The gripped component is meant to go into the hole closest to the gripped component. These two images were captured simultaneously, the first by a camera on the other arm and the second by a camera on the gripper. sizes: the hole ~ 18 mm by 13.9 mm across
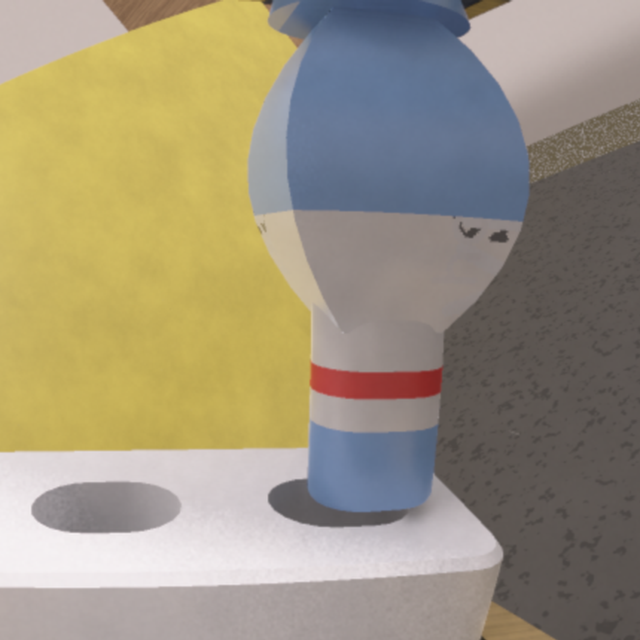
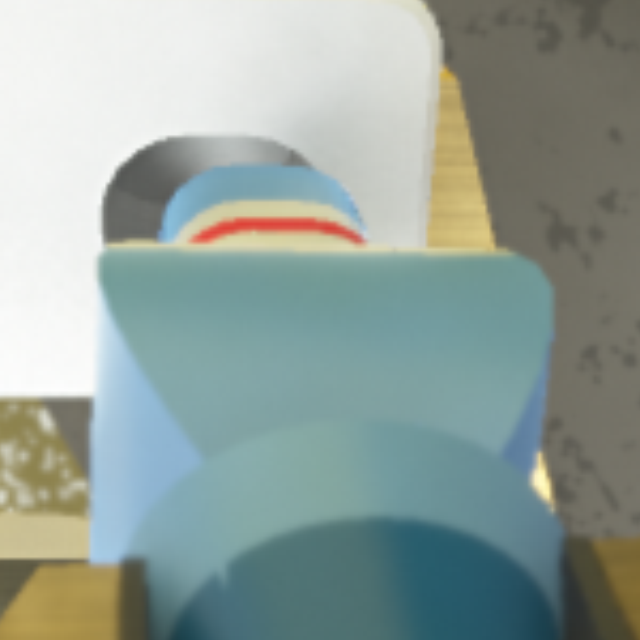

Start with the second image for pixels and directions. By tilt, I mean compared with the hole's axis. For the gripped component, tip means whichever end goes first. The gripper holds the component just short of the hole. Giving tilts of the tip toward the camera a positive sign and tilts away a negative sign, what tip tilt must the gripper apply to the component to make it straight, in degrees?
+4°

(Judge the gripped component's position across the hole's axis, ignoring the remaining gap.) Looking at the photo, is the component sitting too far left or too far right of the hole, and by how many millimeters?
Too far right, 3 mm

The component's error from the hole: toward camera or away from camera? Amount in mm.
Away from camera, 2 mm.

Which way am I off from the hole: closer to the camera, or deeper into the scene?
Deeper into the scene.
